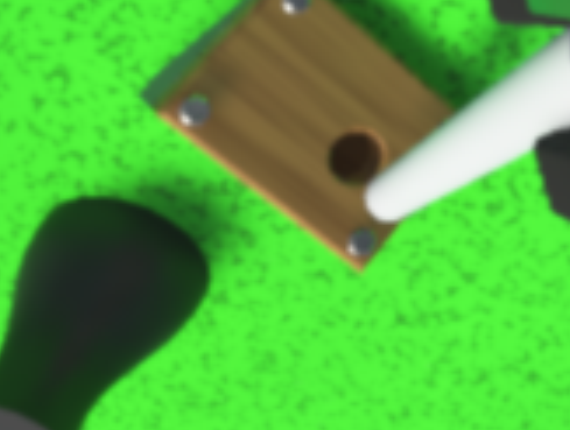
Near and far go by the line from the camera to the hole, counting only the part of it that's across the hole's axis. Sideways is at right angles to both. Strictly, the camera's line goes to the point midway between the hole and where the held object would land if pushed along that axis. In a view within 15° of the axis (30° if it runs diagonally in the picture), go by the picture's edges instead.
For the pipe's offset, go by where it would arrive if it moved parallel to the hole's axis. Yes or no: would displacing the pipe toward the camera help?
Yes
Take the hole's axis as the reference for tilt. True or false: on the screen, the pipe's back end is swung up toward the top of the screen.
True
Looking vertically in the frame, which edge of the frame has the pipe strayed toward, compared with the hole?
The bottom edge
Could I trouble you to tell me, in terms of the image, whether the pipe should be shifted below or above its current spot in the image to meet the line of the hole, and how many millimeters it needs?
Above, 3.9 mm
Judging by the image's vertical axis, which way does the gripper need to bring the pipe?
Up
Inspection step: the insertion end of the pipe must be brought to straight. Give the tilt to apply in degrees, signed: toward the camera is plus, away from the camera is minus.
14°
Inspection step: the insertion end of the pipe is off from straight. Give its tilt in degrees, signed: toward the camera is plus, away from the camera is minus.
-14°
